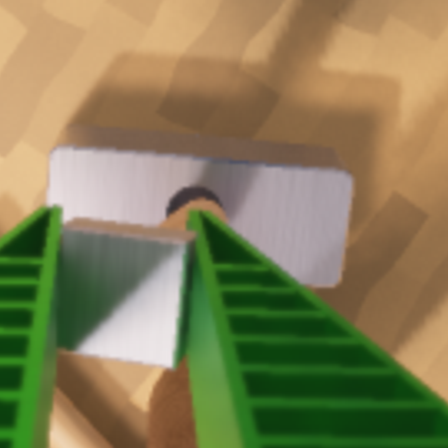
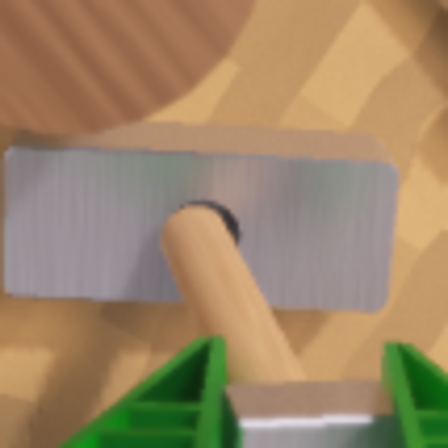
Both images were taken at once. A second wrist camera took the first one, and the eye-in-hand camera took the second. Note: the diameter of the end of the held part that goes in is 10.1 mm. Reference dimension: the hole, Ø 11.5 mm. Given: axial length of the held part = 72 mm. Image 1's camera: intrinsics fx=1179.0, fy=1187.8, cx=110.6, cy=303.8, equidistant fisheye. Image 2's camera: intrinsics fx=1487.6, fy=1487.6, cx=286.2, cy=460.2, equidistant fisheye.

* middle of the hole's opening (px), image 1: (194, 213)
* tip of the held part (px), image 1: (202, 225)
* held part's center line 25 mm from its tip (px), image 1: (179, 244)
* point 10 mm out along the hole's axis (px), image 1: (195, 227)
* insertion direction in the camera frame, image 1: [0.06, -0.34, 0.94]
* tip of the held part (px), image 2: (193, 237)
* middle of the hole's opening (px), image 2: (202, 235)
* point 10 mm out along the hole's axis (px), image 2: (203, 254)
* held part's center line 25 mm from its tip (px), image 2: (226, 308)
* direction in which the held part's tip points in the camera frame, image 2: [-0.24, -0.52, 0.82]
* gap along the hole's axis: 4.4 mm
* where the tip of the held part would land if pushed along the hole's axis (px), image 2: (193, 229)
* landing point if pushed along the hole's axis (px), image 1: (202, 219)
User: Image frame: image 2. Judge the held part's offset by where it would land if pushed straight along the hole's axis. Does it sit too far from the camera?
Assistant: No.
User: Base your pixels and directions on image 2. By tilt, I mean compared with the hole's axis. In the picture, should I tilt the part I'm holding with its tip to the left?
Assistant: No
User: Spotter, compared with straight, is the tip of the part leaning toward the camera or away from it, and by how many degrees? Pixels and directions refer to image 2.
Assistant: Toward the camera, 7°
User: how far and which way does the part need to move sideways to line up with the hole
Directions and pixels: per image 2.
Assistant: 1.5 mm right
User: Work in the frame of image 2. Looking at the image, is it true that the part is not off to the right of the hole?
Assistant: Yes
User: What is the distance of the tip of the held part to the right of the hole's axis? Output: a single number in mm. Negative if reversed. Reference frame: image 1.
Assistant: 1.4
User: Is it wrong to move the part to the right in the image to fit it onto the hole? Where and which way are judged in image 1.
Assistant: Yes
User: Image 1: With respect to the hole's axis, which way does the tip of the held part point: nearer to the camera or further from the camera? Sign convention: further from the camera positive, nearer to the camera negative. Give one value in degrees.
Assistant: 8
